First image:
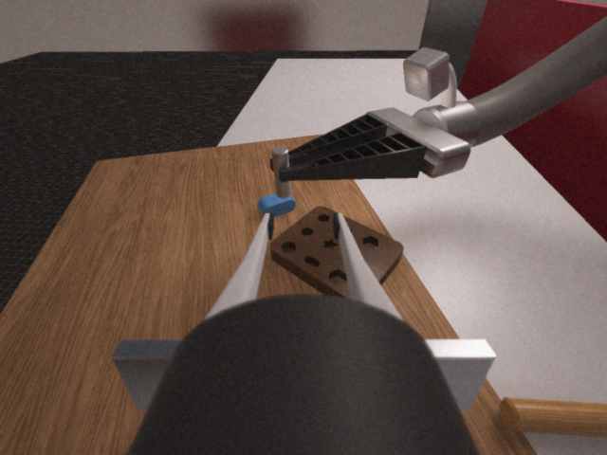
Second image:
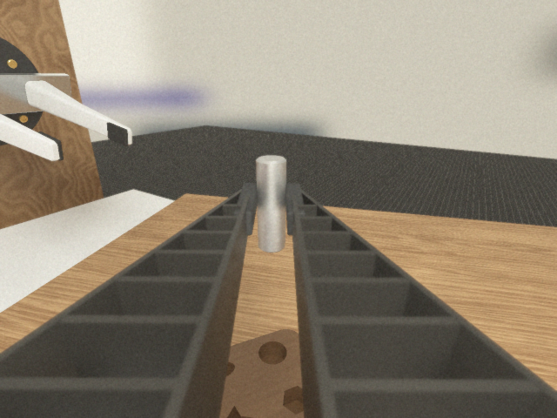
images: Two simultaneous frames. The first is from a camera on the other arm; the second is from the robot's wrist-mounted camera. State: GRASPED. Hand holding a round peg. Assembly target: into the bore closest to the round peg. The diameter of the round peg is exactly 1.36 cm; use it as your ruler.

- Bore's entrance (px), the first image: (288, 247)
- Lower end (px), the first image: (283, 194)
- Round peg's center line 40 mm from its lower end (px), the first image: (280, 155)
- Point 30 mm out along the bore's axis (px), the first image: (287, 226)
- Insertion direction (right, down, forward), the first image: [0.02, 0.74, 0.67]
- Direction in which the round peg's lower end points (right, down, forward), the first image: [0.02, 0.74, 0.67]
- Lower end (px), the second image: (271, 246)
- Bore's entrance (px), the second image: (272, 352)
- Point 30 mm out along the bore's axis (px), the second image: (272, 311)
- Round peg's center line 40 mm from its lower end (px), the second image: (271, 168)
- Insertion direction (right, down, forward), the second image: [-0.01, 0.92, 0.38]
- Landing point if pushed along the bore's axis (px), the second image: (272, 350)
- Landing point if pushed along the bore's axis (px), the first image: (287, 247)
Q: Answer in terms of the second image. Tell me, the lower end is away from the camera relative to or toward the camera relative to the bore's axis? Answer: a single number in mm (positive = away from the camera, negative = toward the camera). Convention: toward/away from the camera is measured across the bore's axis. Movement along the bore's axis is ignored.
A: +1.0
